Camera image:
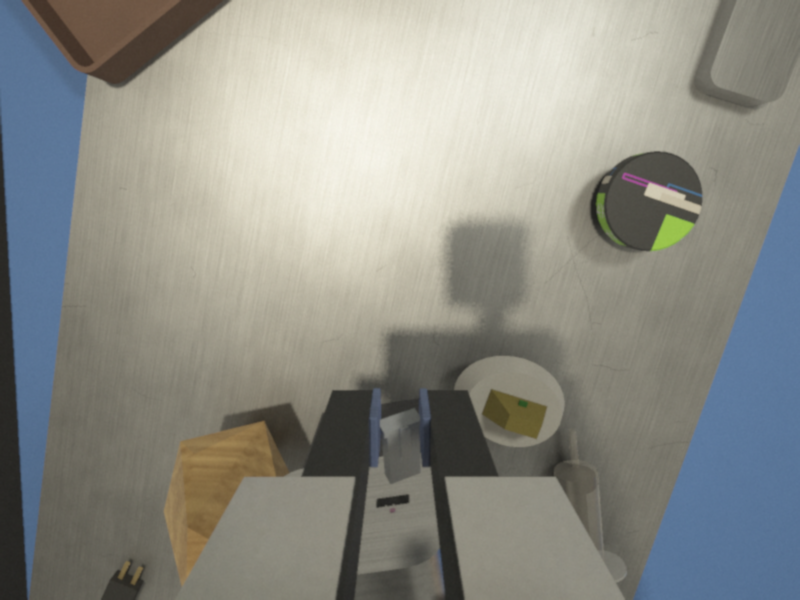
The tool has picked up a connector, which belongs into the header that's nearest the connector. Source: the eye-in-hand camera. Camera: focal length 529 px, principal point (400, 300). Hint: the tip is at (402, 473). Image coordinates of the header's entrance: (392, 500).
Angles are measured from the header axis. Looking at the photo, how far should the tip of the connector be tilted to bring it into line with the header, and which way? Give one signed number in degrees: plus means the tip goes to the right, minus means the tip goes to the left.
4°

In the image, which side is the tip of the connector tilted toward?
Left

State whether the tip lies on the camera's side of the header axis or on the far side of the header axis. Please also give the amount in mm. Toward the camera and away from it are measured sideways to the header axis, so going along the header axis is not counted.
6 mm to the camera's side

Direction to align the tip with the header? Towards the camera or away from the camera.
Away

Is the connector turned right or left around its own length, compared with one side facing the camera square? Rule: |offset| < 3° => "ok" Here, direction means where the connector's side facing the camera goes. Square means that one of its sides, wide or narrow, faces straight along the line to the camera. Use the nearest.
Right

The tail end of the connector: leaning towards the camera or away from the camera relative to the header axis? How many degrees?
21° towards

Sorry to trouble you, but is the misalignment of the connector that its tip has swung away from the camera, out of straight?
Yes

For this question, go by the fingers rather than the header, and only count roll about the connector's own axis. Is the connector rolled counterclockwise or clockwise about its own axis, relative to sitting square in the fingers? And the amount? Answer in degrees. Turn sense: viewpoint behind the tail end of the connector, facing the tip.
24° counterclockwise

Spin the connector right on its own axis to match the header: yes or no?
No
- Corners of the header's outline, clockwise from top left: (376, 498), (409, 493), (409, 503), (375, 508)
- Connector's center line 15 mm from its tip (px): (400, 439)
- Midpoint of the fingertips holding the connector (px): (399, 410)
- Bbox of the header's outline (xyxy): [375, 493, 409, 508]
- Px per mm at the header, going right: 3.1
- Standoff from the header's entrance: 12 mm
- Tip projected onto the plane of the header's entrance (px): (408, 507)
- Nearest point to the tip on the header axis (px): (386, 467)
